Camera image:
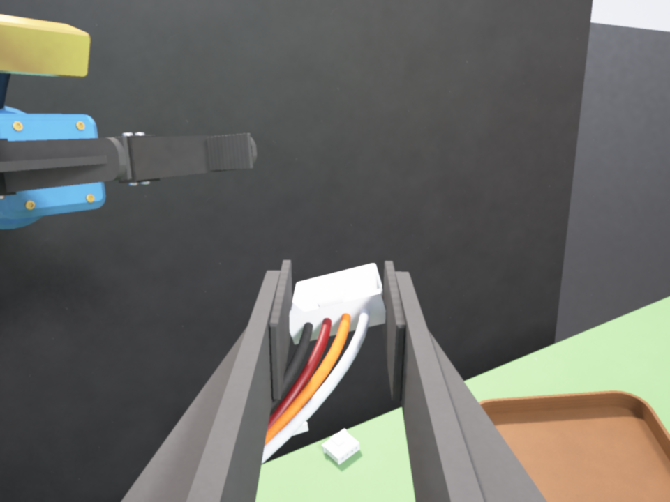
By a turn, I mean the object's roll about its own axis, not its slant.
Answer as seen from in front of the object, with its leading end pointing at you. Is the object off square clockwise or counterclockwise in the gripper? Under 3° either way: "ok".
clockwise
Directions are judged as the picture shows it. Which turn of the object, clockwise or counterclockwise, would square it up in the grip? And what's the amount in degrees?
17° clockwise
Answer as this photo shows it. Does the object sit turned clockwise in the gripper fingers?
no
